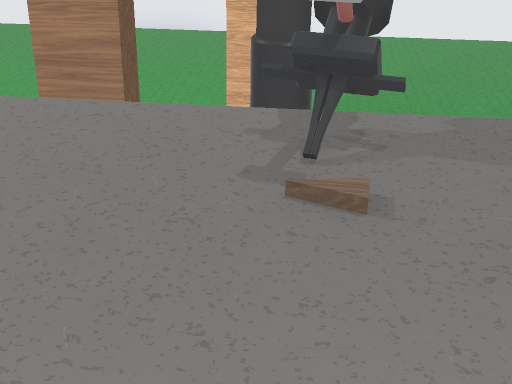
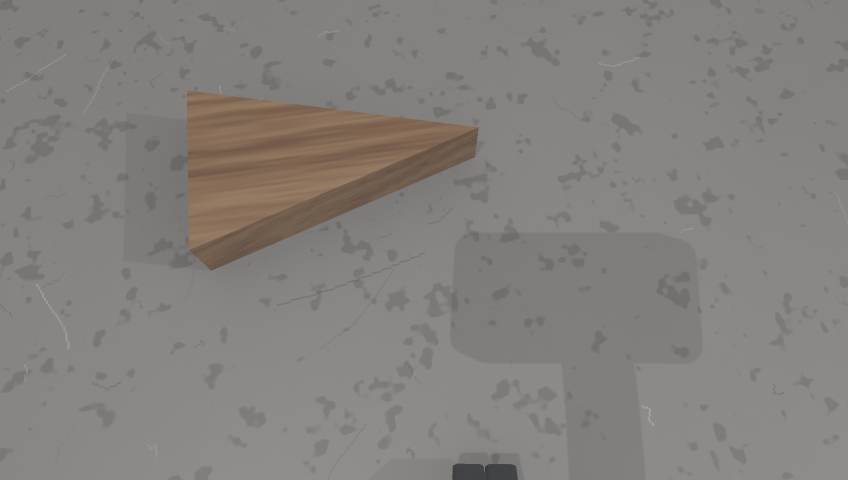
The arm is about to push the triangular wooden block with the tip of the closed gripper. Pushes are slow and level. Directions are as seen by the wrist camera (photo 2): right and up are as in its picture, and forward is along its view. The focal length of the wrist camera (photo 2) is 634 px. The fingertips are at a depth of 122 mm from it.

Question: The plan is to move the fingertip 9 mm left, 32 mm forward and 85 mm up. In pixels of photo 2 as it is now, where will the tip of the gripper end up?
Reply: [433, 74]

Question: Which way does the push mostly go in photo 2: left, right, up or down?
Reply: up

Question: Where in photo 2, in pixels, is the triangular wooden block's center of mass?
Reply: [292, 167]

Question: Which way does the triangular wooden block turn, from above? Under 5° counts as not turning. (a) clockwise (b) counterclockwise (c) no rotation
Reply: b
